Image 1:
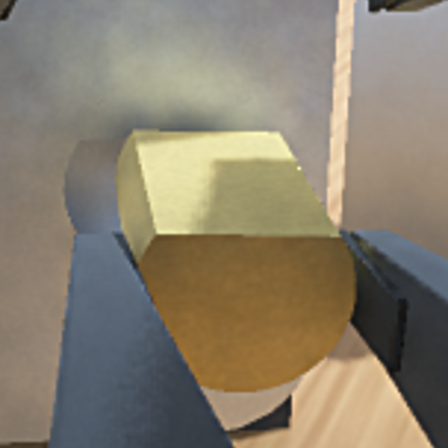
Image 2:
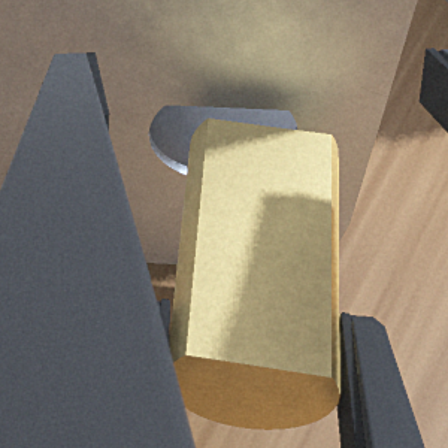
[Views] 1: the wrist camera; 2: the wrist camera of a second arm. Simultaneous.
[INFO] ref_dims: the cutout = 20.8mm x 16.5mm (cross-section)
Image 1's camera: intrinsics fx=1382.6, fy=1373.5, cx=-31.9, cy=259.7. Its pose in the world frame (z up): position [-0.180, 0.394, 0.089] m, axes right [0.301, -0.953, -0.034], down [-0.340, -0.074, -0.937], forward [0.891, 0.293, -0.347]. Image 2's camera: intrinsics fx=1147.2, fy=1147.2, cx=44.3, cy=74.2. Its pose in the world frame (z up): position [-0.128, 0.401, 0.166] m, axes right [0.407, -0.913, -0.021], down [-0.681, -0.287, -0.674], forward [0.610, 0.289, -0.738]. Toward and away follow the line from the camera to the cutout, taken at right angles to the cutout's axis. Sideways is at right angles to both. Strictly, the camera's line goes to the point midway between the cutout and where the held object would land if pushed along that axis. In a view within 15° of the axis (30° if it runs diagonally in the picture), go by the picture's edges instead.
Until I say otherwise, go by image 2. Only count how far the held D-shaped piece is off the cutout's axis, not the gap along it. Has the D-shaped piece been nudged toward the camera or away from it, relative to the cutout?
Toward it
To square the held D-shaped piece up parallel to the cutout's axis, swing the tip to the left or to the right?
left
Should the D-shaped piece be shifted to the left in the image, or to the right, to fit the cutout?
It should be shifted to the left.
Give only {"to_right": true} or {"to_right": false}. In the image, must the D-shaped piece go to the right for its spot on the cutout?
{"to_right": false}
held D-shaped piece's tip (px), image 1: (202,179)
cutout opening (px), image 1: (151,186)
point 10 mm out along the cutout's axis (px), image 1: (165,213)
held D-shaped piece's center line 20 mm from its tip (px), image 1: (223,237)
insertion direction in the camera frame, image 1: [-0.03, -0.35, 0.94]
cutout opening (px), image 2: (222,135)
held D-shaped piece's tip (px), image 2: (263,152)
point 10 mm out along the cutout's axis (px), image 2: (224,193)
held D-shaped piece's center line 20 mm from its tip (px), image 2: (256,276)
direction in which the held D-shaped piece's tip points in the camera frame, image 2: [0.17, -0.73, 0.66]
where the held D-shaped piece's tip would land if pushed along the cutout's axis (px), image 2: (261,128)
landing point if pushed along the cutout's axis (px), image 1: (195,168)
